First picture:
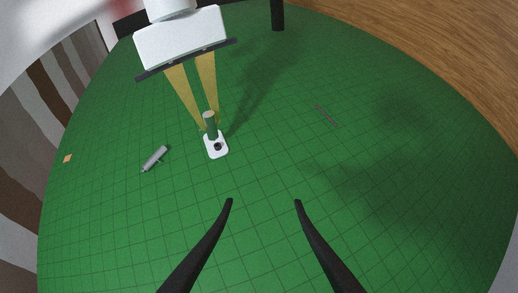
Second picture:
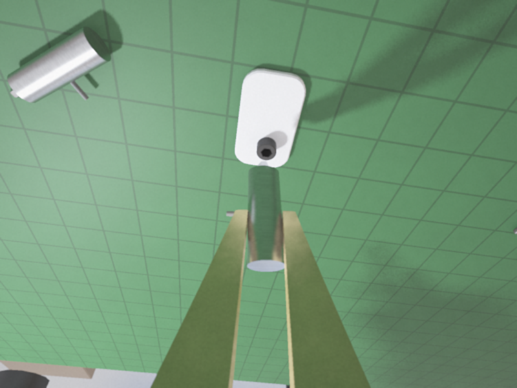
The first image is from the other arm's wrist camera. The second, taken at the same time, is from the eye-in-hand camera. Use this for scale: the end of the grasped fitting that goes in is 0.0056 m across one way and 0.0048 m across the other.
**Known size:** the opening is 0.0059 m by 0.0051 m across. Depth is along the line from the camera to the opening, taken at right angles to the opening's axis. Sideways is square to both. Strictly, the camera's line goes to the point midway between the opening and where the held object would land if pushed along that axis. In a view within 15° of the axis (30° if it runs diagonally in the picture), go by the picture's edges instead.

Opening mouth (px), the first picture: (217, 144)
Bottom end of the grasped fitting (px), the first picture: (213, 139)
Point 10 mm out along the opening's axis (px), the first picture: (215, 139)
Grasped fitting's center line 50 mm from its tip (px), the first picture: (208, 114)
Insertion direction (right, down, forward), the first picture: [0.07, 0.63, 0.77]
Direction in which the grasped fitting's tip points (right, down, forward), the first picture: [-0.06, 0.53, 0.85]
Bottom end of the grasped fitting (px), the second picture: (263, 163)
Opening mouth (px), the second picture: (266, 152)
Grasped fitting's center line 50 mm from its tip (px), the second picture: (266, 265)
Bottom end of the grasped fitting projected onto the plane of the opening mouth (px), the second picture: (263, 150)
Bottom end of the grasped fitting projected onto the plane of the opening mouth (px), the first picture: (215, 144)

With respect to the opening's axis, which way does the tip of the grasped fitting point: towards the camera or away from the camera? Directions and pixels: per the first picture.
Away

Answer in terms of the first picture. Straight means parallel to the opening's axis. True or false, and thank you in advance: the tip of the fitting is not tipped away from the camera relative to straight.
False

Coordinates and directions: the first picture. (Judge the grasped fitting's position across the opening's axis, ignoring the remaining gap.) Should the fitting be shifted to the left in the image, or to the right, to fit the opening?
It should be shifted to the right.

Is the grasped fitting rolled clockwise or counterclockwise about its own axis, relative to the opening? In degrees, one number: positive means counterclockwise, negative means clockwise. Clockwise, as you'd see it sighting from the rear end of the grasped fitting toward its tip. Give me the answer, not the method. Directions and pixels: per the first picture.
2

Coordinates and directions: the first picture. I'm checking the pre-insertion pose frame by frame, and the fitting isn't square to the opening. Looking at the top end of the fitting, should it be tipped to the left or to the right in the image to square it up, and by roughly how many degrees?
To the left, about 4°

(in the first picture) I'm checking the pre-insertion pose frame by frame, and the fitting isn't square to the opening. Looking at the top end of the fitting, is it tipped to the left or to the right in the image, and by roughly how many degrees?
To the right, about 4°

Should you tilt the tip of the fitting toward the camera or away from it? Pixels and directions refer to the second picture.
away

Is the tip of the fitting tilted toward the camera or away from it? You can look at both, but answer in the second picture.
toward
